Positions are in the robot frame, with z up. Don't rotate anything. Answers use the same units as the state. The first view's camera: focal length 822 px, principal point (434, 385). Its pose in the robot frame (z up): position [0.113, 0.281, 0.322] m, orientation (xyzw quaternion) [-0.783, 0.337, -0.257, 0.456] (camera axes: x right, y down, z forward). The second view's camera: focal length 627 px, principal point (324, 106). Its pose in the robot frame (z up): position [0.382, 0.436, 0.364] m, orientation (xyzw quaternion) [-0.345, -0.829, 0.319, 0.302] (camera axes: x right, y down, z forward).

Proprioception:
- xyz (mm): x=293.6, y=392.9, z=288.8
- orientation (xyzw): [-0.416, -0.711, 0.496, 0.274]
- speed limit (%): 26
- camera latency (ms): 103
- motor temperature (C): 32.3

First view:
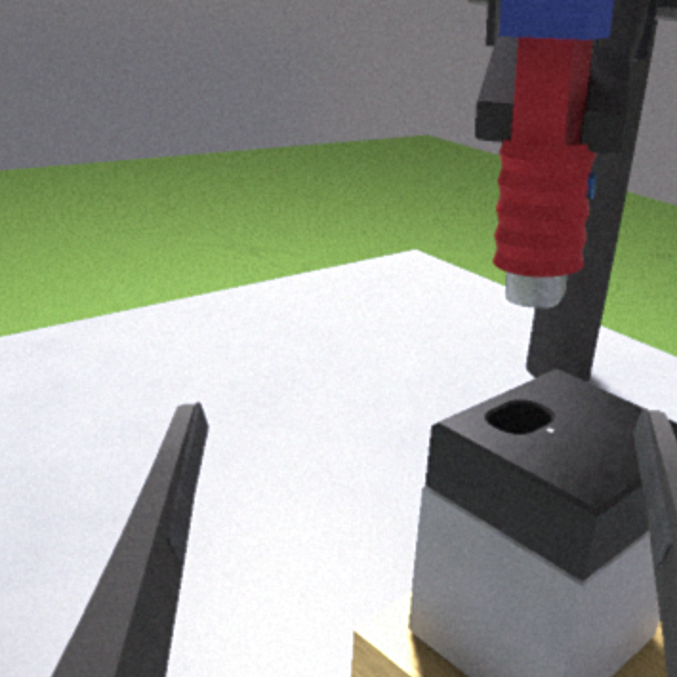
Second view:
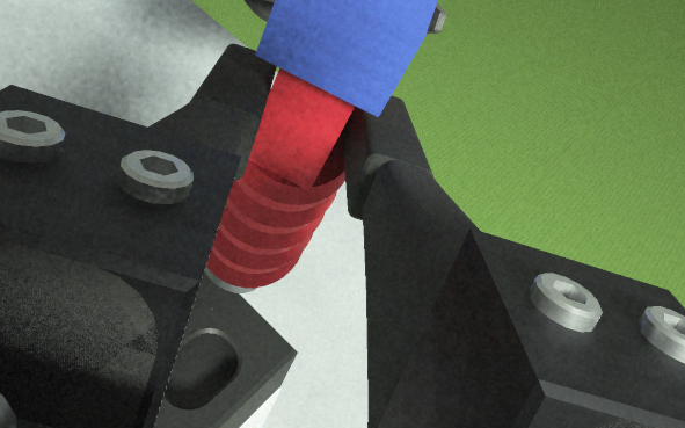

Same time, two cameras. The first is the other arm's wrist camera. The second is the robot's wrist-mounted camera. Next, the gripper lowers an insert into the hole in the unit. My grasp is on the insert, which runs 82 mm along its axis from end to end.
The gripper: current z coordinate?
288.8

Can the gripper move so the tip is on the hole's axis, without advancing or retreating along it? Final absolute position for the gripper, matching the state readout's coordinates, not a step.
x=300.2, y=395.4, z=288.8
